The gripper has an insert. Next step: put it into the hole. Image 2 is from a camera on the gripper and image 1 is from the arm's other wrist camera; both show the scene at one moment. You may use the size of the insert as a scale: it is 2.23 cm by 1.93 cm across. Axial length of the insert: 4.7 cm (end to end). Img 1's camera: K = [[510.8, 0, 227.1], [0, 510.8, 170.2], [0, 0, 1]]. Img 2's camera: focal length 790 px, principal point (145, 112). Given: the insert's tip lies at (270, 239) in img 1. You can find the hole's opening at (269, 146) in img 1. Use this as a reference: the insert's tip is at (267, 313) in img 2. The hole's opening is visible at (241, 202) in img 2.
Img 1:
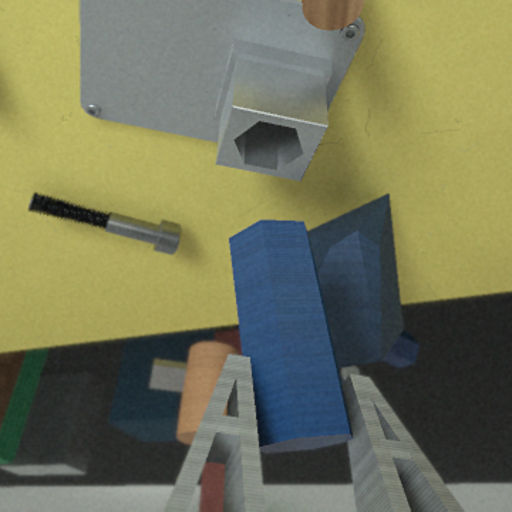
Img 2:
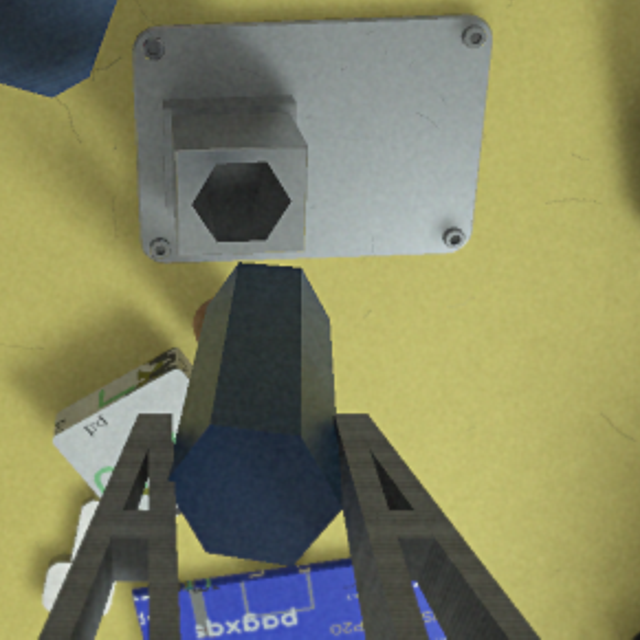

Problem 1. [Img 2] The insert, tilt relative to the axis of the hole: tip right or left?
right
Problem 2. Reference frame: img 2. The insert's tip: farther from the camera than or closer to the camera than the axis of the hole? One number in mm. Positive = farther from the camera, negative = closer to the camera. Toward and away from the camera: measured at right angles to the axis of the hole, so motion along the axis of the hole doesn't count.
4
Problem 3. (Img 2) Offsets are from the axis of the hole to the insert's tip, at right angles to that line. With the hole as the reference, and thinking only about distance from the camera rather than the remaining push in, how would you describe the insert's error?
Further from the camera than the target
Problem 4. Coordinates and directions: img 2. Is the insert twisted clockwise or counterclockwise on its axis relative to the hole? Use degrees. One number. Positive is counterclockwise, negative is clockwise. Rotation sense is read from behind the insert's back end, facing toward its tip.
-2
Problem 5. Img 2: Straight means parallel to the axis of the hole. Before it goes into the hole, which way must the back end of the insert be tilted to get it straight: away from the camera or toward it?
The back end must be tilted 7° away from the camera.
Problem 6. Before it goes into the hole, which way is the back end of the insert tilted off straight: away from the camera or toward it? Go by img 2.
The back end is tilted 7° toward the camera.
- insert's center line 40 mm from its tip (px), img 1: (298, 406)
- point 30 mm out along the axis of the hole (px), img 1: (267, 224)
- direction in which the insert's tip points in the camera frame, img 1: [-0.10, -0.81, 0.57]
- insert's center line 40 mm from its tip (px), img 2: (254, 458)
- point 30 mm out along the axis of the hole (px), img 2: (260, 270)
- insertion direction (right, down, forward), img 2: [-0.01, -0.32, 0.95]
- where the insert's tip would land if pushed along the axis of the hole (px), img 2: (242, 220)
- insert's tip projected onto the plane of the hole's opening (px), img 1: (272, 137)
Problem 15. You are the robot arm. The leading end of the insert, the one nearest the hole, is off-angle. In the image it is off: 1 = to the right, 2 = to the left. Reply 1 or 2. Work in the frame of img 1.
2
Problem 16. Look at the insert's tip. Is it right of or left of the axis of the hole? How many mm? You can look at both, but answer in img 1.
right, 1 mm
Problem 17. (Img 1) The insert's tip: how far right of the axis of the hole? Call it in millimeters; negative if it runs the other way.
1
